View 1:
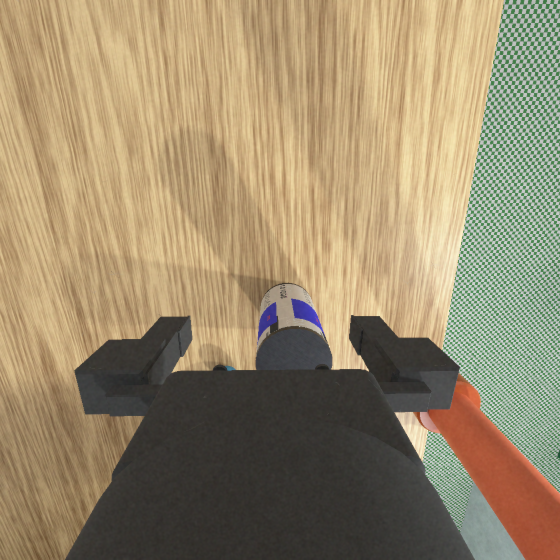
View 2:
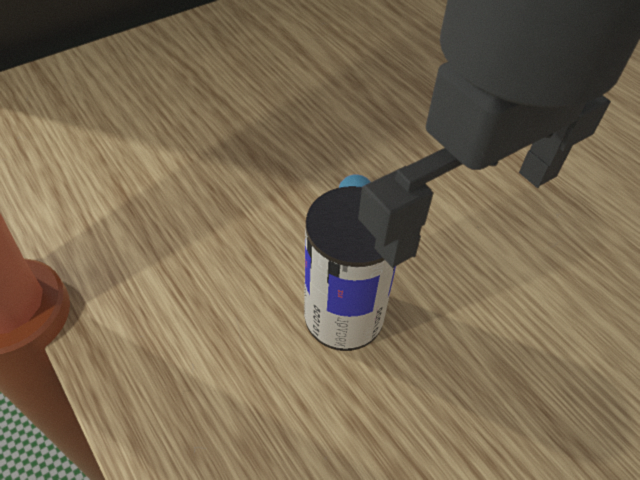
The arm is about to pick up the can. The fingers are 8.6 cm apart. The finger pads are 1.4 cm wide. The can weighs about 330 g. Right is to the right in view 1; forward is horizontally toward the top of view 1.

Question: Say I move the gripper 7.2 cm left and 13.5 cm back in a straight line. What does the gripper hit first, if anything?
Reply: Nothing
